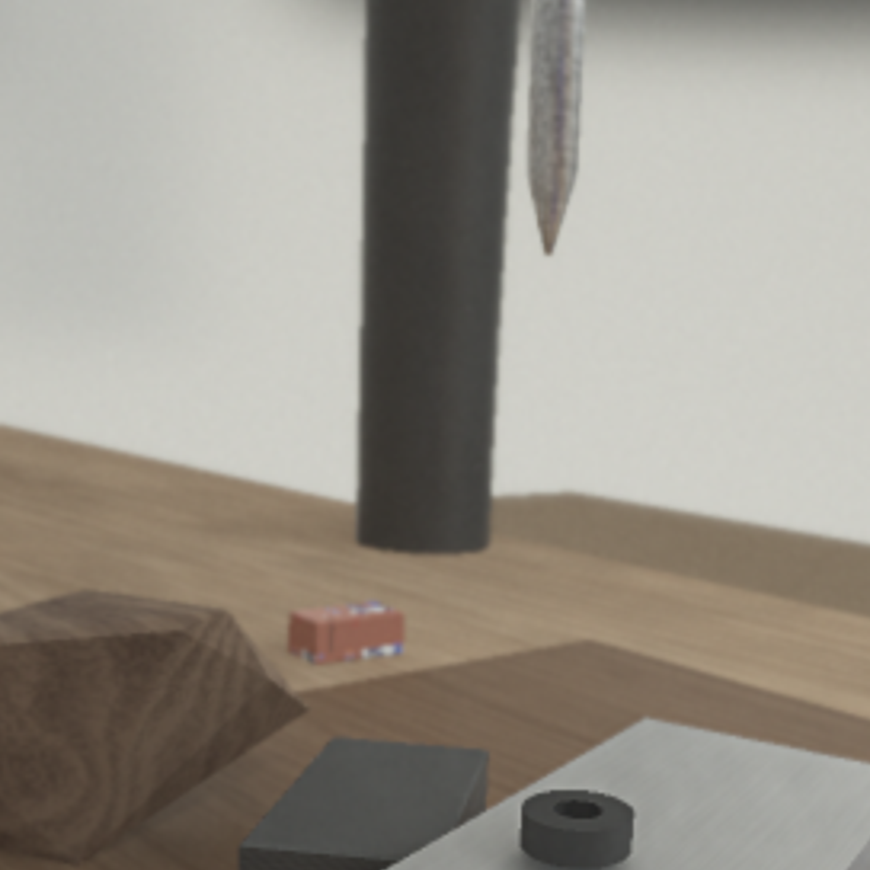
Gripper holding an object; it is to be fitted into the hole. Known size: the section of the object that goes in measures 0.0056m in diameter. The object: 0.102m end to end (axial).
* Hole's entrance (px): (578, 809)
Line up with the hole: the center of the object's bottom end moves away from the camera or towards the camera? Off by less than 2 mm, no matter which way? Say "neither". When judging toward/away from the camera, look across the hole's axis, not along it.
Away
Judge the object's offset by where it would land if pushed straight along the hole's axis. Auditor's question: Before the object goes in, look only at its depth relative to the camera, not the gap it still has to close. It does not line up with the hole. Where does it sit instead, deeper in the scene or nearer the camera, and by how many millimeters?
Nearer the camera, 3.0 mm
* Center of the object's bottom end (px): (548, 256)
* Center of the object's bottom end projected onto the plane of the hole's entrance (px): (517, 814)
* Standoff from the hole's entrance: 64.2 mm
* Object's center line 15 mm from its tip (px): (554, 106)
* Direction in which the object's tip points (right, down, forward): [-0.04, 0.96, 0.26]
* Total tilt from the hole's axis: 1.9°
